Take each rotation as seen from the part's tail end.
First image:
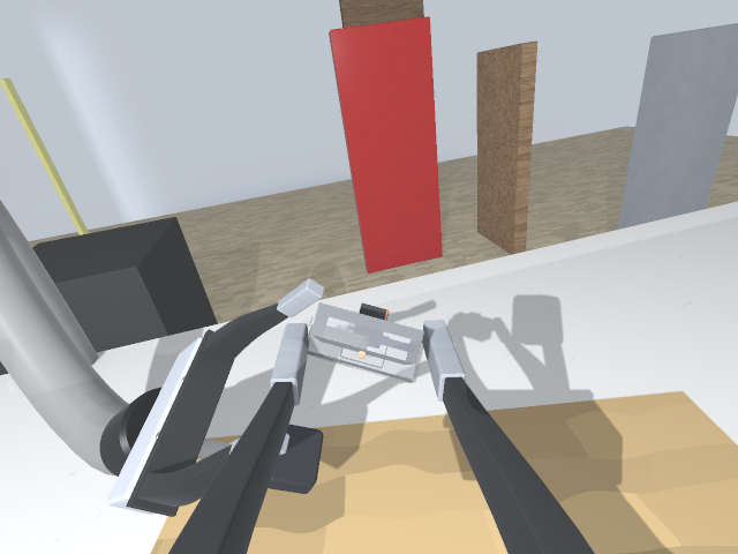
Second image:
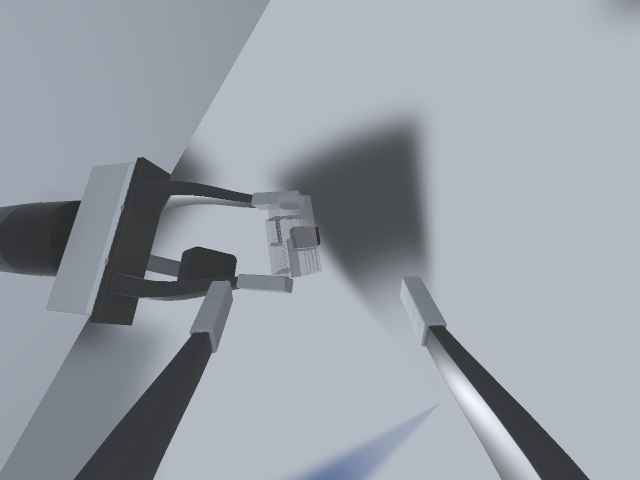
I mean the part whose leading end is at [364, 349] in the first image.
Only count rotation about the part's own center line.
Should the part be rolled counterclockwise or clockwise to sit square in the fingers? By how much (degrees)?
counterclockwise, 17 deg

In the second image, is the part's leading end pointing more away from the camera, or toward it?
toward
